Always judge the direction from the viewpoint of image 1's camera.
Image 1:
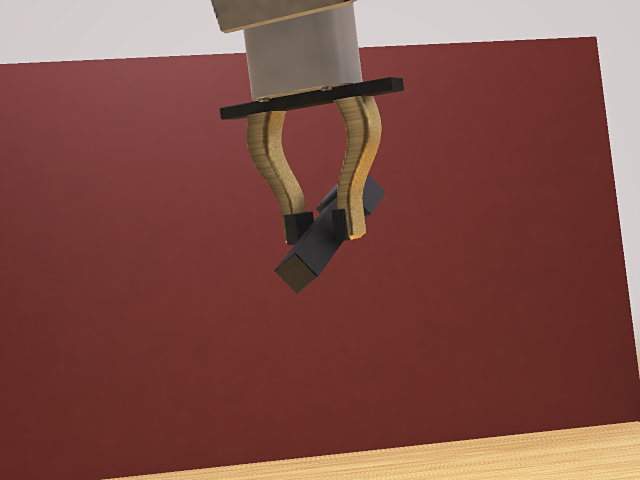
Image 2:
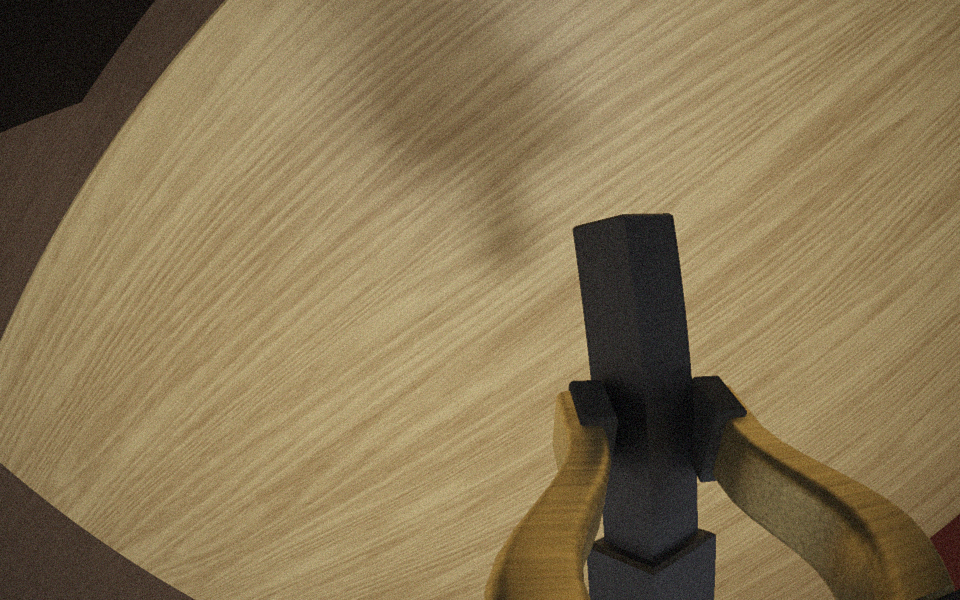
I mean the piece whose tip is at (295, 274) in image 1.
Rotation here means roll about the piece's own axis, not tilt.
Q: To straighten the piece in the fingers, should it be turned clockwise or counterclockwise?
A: clockwise
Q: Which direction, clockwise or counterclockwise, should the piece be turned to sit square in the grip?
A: clockwise
